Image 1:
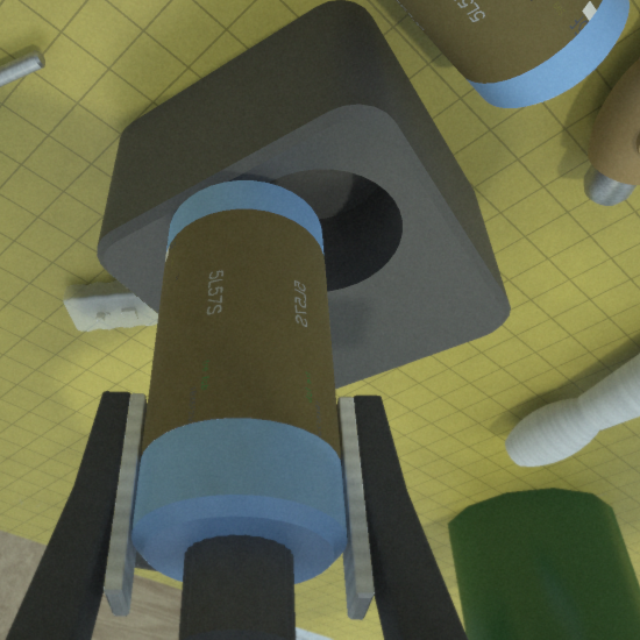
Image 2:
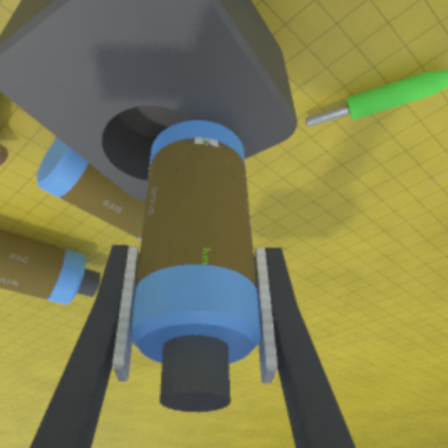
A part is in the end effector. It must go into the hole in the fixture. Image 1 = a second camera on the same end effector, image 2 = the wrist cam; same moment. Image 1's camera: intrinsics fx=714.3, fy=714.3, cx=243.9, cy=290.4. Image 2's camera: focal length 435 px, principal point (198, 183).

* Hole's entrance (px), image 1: (316, 236)
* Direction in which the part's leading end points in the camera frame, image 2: [0.01, -0.75, 0.67]
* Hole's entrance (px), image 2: (154, 146)
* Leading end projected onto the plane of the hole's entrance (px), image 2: (197, 150)
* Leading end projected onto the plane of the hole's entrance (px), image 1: (245, 230)
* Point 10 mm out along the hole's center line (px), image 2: (151, 168)

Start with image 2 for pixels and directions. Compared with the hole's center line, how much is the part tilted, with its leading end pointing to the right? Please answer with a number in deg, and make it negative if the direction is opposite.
0

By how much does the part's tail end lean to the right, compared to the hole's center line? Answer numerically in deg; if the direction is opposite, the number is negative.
0
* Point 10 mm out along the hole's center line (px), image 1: (319, 271)

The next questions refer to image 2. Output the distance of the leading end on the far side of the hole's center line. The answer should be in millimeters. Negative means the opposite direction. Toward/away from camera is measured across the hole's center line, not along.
0.2
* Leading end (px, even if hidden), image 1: (245, 233)
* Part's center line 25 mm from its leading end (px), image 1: (243, 328)
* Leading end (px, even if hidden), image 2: (197, 152)
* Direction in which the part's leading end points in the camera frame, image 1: [0.02, -0.75, 0.67]
